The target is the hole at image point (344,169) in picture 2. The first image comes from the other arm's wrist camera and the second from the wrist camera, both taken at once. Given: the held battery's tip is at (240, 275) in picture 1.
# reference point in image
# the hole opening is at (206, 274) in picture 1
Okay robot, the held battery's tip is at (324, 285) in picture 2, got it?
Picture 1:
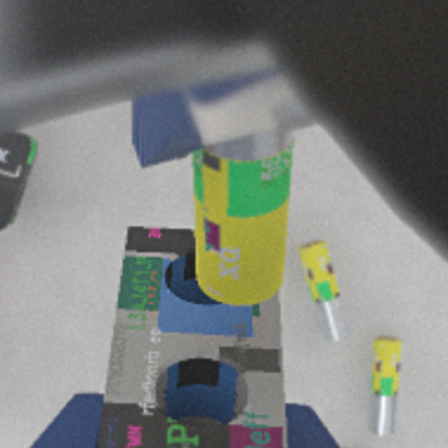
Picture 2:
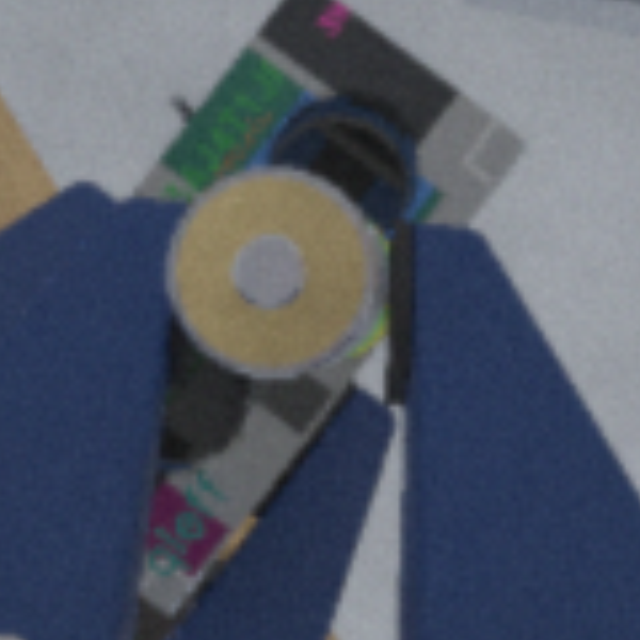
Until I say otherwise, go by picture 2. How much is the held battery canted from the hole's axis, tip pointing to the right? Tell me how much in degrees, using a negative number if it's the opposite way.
5.8
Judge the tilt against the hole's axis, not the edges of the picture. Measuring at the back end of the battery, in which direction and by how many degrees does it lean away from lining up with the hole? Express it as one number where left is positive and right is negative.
+5.8°
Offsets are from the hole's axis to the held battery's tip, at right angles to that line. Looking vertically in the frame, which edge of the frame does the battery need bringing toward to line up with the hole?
The top edge
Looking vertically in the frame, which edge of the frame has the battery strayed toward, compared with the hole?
The bottom edge
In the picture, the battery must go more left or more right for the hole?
More right
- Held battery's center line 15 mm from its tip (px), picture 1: (241, 205)
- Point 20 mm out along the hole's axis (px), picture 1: (212, 182)
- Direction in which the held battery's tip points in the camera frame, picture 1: [0.03, 0.57, 0.82]
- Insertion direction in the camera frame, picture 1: [-0.04, 0.64, 0.77]
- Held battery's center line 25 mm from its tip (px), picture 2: (301, 279)
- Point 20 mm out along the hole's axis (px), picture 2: (353, 146)
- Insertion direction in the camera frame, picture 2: [0.00, 0.05, 1.00]
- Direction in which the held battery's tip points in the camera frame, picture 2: [0.10, 0.03, 0.99]
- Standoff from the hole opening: 9.2 mm
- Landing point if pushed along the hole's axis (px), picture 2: (321, 289)
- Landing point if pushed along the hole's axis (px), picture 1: (235, 316)
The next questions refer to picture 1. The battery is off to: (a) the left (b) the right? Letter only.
b
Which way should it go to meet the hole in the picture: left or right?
Left
